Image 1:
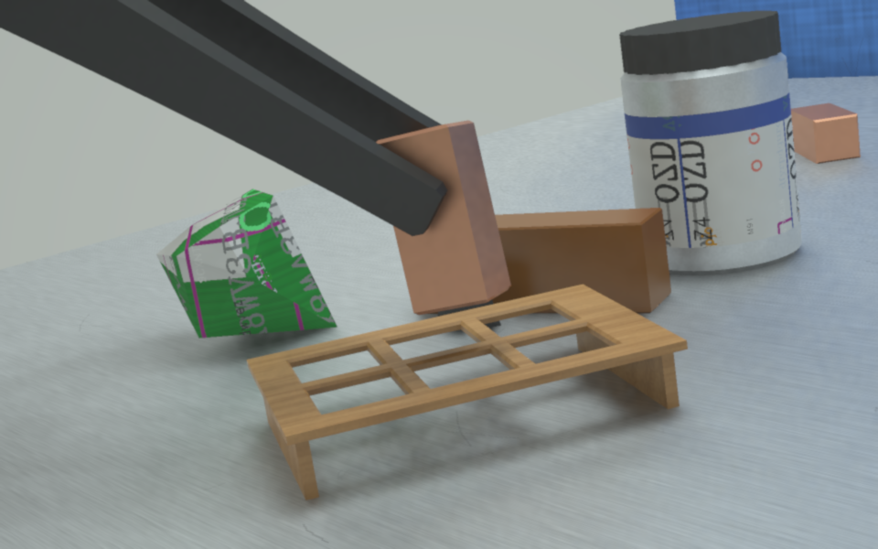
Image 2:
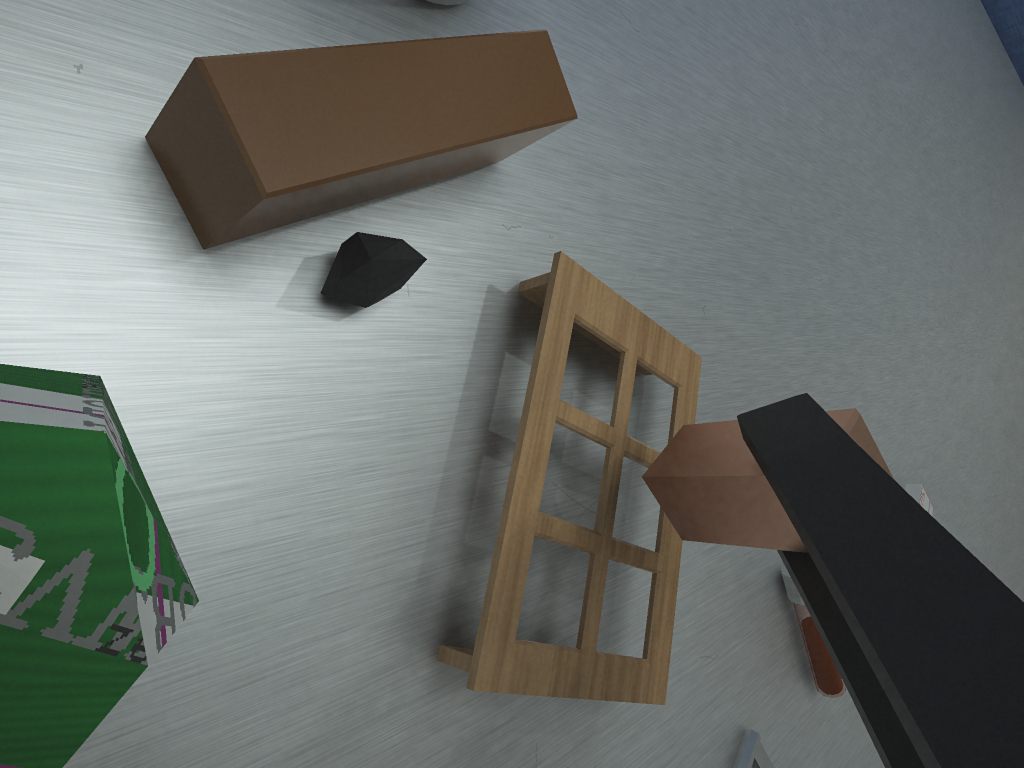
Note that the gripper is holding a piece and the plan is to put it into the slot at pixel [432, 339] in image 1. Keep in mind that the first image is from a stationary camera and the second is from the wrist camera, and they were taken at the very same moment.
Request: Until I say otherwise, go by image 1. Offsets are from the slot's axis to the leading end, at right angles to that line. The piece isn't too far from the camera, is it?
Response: No, it isn't.
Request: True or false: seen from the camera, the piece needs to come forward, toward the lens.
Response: False
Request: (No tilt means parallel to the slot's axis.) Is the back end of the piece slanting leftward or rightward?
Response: It slants leftward.
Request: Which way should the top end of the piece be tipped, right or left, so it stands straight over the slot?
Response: It should be tipped right.
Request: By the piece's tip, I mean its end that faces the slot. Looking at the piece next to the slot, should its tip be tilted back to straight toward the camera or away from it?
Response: Its tip should be tilted back away from the camera.
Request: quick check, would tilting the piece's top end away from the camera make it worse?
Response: yes
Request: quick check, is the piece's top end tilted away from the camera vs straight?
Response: yes
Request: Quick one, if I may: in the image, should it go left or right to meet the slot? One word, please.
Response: left
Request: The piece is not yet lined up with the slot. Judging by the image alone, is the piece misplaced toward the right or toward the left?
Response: Toward the right
